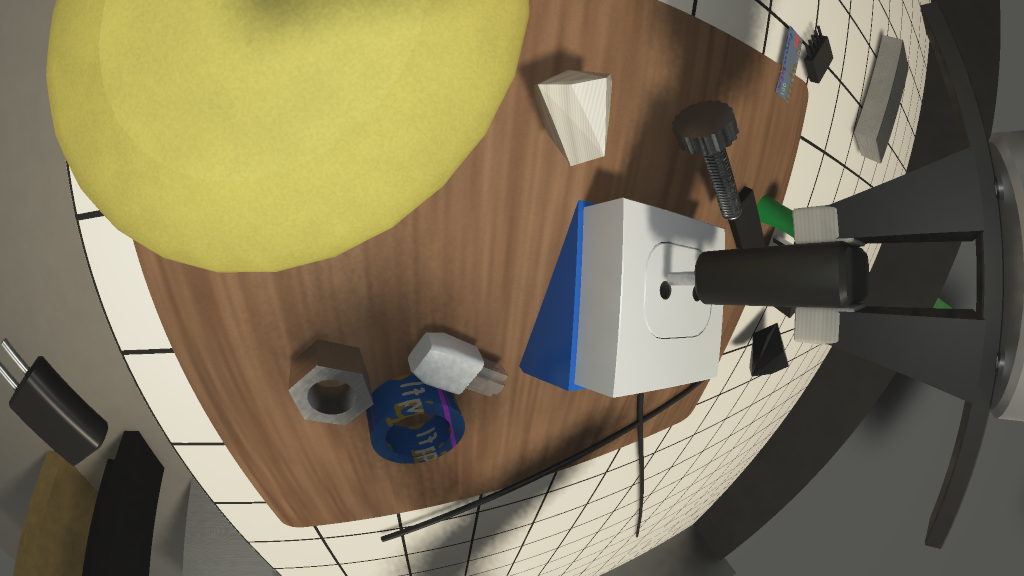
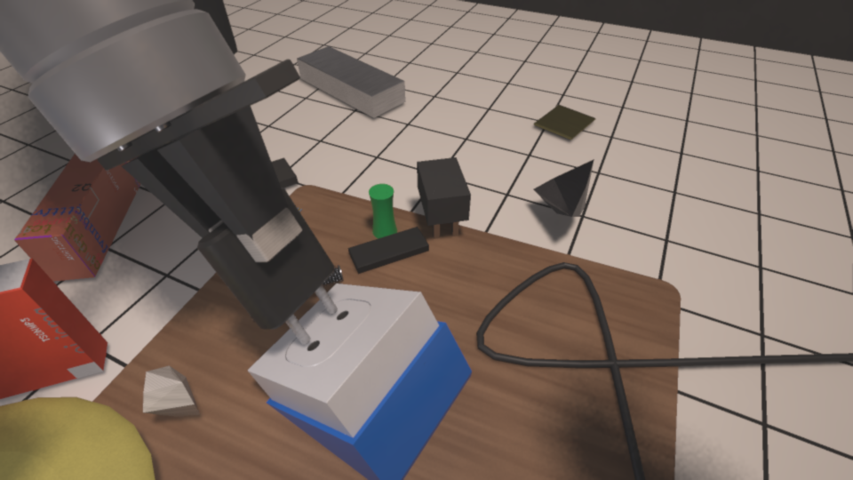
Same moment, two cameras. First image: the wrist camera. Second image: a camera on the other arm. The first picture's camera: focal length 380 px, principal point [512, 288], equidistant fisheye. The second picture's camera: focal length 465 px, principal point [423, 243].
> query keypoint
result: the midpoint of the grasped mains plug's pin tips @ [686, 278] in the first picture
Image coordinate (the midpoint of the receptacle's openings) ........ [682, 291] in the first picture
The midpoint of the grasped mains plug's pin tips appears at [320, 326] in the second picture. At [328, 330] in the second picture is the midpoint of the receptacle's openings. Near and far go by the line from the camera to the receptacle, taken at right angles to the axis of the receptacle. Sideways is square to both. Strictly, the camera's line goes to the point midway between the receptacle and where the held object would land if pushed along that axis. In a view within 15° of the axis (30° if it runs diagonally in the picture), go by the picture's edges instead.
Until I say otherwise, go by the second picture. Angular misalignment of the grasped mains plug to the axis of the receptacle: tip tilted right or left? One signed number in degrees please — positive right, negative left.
0
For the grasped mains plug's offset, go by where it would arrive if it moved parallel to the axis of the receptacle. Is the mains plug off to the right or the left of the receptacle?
It's off to the left.
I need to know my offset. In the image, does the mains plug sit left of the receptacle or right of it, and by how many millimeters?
Left of it, 2 mm
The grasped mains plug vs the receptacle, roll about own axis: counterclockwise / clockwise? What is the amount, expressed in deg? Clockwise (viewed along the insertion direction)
counterclockwise, 5°
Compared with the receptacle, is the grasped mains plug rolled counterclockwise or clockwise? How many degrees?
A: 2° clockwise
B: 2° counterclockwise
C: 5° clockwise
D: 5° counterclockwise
D
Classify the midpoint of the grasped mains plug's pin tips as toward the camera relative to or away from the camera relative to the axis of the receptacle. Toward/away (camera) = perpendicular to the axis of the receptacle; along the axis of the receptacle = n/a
away
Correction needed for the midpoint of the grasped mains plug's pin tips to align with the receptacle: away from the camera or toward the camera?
toward
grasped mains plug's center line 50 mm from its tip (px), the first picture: [824, 275]
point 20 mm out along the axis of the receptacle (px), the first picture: [731, 292]
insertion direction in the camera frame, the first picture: [-0.46, -0.01, 0.89]
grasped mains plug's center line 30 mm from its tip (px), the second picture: [283, 274]
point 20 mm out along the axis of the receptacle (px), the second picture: [304, 296]
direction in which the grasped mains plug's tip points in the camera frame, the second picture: [0.42, 0.80, 0.42]
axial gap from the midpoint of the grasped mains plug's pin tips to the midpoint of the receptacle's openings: 2 mm
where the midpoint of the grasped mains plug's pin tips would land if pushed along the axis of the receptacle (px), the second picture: [322, 328]
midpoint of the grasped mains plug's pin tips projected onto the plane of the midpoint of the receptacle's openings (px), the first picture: [682, 278]
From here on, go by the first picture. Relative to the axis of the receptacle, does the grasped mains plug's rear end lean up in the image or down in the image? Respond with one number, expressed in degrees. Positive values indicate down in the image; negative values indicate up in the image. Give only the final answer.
-1
